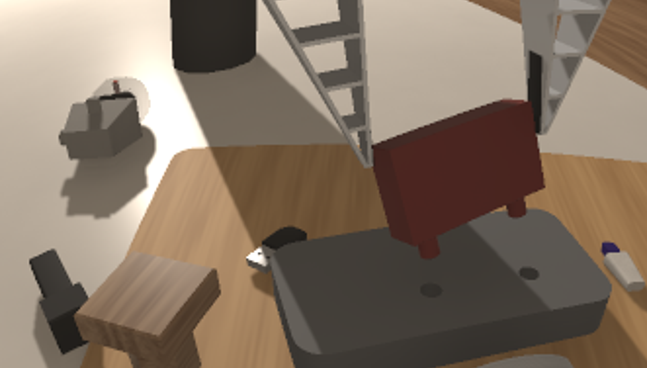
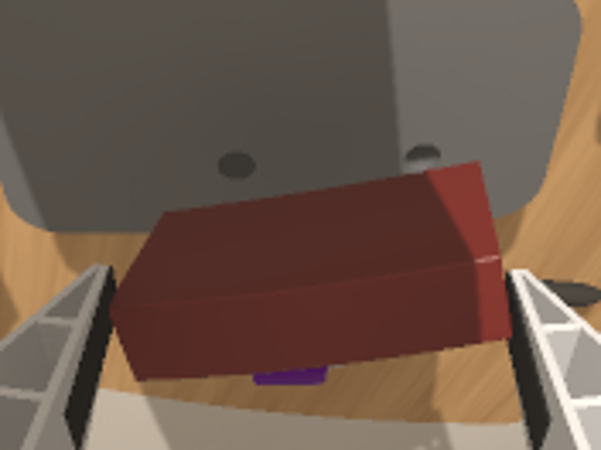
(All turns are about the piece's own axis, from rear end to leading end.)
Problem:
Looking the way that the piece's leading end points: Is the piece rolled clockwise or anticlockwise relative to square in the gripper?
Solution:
anticlockwise
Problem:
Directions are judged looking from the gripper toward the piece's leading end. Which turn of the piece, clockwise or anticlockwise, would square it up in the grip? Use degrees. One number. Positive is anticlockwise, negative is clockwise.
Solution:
-14
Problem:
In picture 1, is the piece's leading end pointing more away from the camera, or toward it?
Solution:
away
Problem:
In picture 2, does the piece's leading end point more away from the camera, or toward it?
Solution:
away
